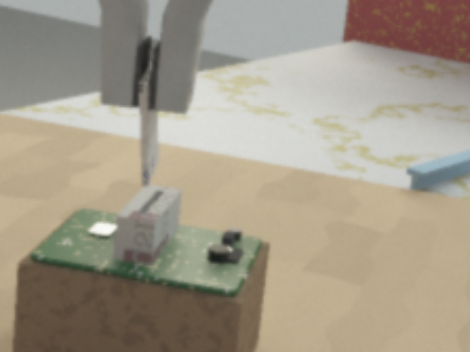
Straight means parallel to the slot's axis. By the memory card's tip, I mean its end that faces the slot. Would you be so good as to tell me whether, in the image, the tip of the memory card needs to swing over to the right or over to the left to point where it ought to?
It needs to swing 6° over to the left.
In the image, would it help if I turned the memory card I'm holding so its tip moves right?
No
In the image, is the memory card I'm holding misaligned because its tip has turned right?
Yes
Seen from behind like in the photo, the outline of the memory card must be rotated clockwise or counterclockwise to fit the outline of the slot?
clockwise
